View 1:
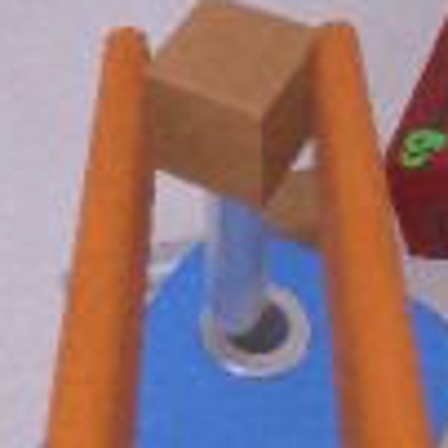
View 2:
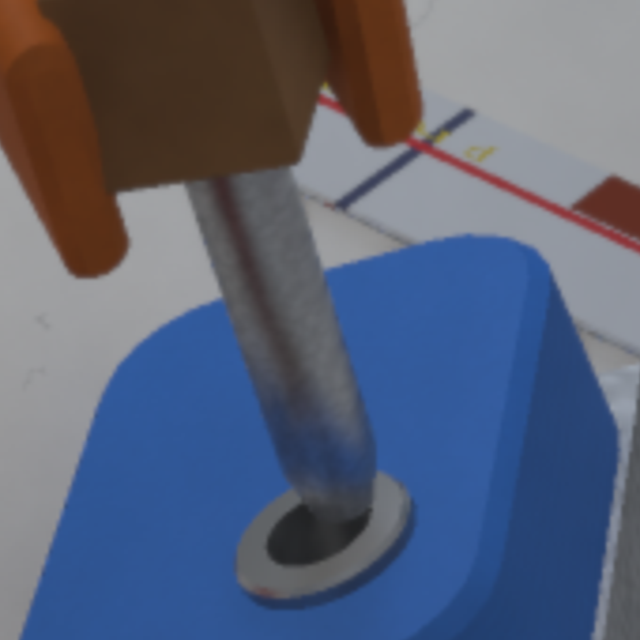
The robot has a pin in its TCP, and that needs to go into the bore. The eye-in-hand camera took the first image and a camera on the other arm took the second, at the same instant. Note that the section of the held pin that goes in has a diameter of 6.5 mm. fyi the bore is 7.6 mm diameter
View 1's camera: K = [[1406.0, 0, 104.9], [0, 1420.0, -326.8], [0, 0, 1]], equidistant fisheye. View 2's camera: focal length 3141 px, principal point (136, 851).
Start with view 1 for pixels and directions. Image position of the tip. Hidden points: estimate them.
(237, 320)

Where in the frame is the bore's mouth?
(257, 325)

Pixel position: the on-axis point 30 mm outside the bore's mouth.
(295, 165)

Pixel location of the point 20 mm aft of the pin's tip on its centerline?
(236, 208)

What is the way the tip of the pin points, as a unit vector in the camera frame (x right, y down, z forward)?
[0.07, 0.87, 0.48]

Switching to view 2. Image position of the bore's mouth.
(318, 528)

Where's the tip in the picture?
(343, 502)

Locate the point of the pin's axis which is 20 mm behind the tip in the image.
(262, 250)

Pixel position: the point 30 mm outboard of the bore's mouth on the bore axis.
(127, 157)

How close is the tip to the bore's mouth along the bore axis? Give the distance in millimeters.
1 mm

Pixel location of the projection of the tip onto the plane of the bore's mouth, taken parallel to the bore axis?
(348, 511)

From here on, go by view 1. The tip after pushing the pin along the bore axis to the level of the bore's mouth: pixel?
(237, 324)

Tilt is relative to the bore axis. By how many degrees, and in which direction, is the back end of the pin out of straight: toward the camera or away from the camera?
2°, away from the camera

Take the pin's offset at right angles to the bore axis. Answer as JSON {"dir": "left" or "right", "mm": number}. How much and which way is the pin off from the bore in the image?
{"dir": "left", "mm": 2}

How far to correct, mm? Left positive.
-2 mm

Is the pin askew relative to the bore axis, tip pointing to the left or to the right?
right

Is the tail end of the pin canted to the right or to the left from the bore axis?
left

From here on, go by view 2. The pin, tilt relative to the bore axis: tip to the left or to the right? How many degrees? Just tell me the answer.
7° left

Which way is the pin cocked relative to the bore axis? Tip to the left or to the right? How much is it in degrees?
7° left
